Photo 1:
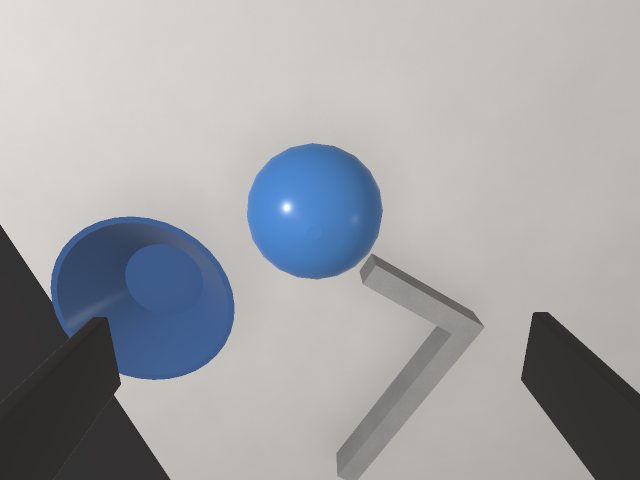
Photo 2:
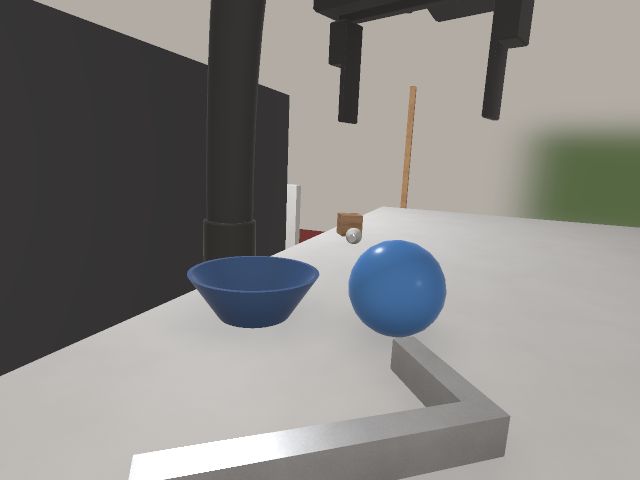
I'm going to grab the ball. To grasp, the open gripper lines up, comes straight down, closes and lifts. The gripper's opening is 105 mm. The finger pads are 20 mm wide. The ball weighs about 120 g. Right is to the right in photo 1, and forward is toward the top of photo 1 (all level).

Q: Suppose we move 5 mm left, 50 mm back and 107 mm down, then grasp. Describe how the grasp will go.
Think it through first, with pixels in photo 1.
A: Open fingertips: (216, 314) and (405, 312)
Their height above the table: 51 mm
Way in: clear.
Between the pads: nothing. They close 11 mm to the side of it.
Answer: The fingers miss it, and close on air.

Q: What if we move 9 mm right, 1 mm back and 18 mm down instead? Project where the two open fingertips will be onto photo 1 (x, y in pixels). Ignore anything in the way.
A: (176, 318) and (525, 314)

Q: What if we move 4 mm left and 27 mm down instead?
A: (145, 301) and (472, 298)
